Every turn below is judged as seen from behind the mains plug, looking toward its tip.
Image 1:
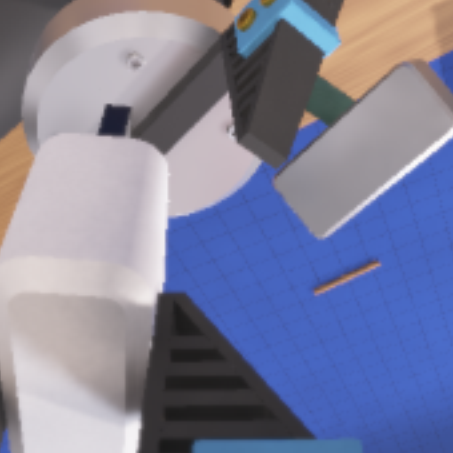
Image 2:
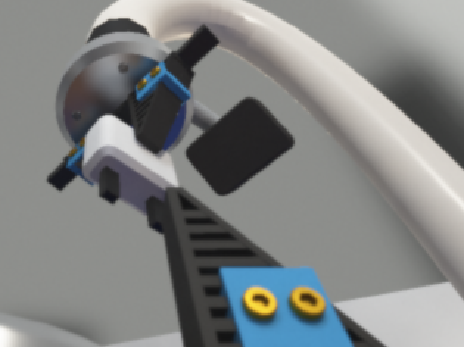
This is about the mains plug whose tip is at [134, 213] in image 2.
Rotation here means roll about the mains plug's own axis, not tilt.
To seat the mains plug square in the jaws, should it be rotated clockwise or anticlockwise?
Anticlockwise
